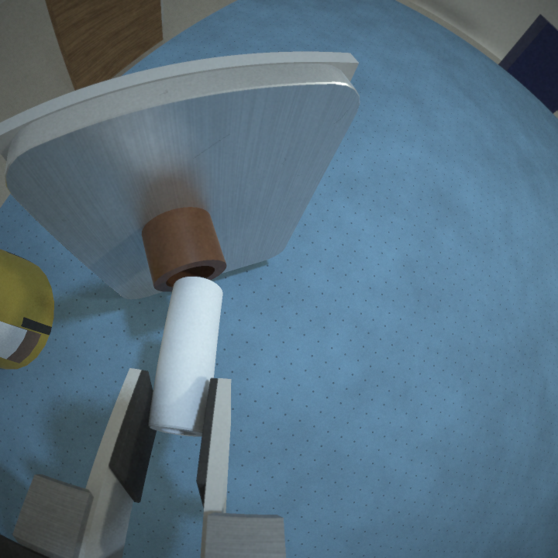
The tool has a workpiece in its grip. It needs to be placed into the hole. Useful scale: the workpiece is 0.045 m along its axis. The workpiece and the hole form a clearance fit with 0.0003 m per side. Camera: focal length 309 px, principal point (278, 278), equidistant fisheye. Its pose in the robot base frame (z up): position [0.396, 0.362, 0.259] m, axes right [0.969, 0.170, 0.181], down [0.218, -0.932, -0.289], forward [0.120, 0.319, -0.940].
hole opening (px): (190, 277)
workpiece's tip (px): (197, 291)
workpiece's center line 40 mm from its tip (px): (180, 413)
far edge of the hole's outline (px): (192, 284)
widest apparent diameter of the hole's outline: 51 px
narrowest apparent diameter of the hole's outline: 16 px
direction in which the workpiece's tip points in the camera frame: [0.00, -0.81, 0.59]
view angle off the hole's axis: 72.0°
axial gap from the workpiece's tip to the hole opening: 5.6 mm
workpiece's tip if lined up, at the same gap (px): (195, 292)
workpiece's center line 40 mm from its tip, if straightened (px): (238, 408)
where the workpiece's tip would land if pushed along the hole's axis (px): (193, 276)
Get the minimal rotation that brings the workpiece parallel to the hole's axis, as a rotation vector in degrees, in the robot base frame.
[17, 10, 24]
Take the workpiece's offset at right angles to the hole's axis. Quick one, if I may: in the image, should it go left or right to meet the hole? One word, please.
left
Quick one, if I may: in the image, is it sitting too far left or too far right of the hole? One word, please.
right
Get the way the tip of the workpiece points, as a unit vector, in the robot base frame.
[-0.10, 0.94, -0.32]
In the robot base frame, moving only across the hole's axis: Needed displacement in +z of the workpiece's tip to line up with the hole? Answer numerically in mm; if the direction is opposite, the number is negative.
0.0
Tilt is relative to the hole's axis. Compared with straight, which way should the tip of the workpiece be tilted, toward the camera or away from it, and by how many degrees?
Toward the camera, 20.5°
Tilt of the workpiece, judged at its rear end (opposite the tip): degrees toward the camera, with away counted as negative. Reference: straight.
20.5°
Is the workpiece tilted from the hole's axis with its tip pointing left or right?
right
